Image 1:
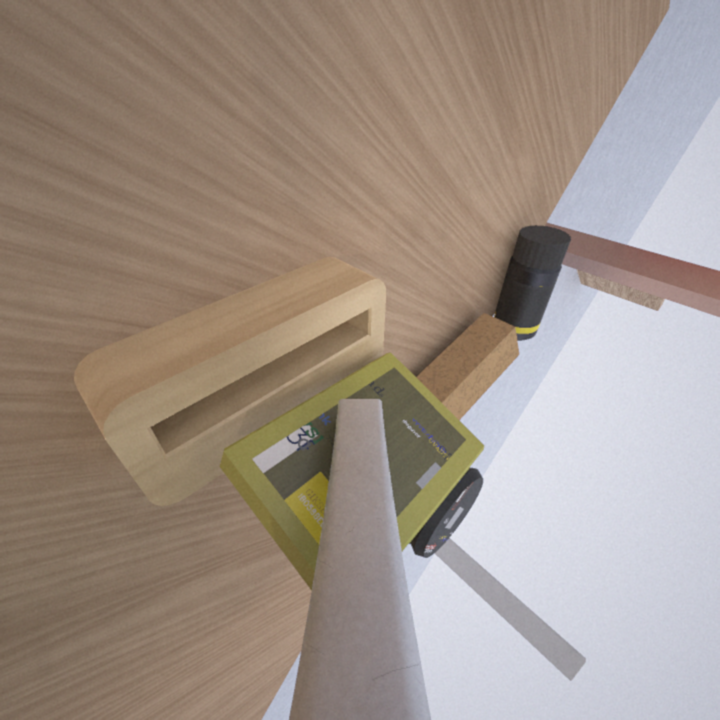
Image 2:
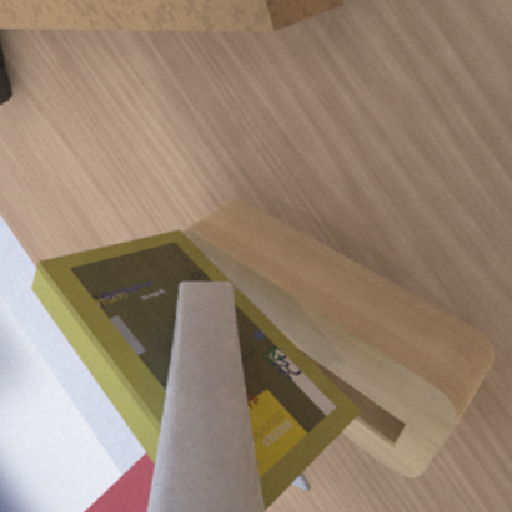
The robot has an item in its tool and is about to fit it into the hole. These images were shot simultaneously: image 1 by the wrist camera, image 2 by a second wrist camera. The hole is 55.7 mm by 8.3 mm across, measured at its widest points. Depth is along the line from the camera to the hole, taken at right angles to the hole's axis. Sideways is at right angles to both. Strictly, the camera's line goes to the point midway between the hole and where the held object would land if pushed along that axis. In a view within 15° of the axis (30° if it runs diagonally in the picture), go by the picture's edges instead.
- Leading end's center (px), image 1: [318, 397]
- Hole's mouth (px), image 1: [282, 372]
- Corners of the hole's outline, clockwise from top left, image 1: [151, 428], [370, 309], [369, 335], [166, 455]
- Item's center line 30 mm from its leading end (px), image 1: [403, 493]
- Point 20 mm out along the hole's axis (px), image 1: [341, 422]
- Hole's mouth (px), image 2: [283, 351]
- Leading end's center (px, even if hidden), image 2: [253, 319]
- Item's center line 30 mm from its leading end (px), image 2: [147, 372]
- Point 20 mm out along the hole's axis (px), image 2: [223, 412]
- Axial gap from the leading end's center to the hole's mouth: 3.9 mm
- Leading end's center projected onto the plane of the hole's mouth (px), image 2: [265, 309]
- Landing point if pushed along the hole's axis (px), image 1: [308, 389]

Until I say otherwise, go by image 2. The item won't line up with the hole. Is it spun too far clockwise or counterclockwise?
It's spun 11° too far clockwise.

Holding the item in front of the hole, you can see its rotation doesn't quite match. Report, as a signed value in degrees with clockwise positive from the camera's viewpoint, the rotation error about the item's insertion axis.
+11 degrees

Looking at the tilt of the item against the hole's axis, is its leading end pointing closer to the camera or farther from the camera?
Farther

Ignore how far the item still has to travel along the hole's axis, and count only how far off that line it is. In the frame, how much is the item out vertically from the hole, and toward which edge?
9.4 mm, toward the top edge

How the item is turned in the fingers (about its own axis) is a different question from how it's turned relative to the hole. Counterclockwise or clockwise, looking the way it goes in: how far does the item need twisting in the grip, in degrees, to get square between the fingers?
counterclockwise, 10 degrees

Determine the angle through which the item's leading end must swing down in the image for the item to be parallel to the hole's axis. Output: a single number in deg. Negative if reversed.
-9

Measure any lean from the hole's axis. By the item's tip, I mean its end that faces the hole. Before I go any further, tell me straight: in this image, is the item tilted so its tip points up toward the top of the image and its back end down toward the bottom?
No
